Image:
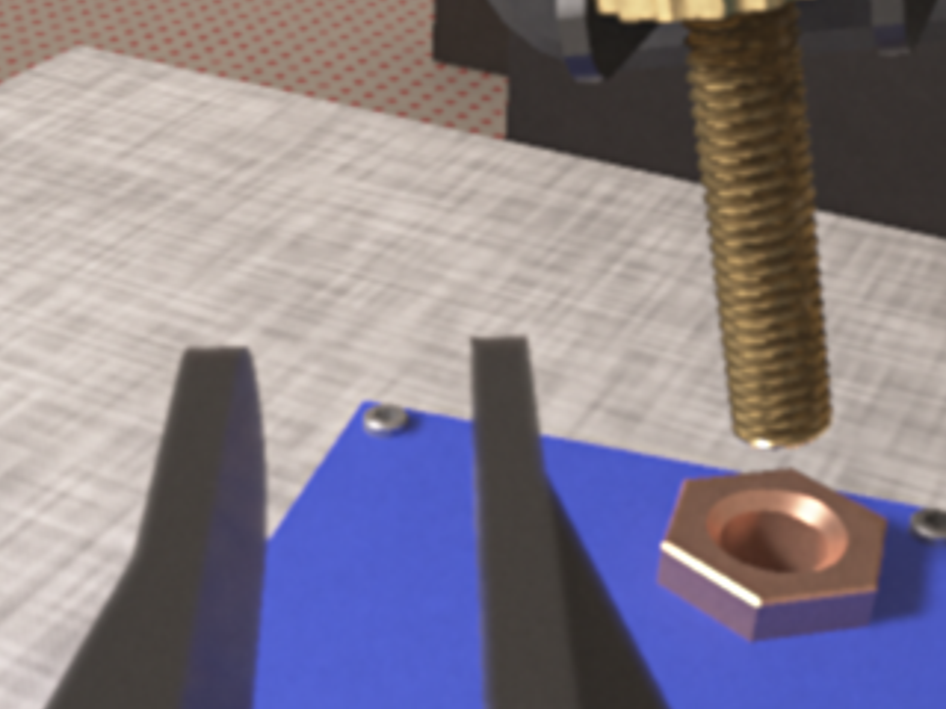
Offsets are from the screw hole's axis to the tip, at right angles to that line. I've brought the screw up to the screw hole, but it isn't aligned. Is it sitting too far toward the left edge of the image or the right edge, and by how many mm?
The left edge, 1.5 mm

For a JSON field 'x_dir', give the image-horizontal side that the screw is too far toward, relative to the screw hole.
left

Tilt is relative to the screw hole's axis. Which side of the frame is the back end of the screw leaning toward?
Left

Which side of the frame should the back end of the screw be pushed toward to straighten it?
Right

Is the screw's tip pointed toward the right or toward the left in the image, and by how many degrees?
Toward the right, 14°

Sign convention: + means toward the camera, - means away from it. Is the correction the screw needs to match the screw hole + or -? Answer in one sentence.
The correction is -.
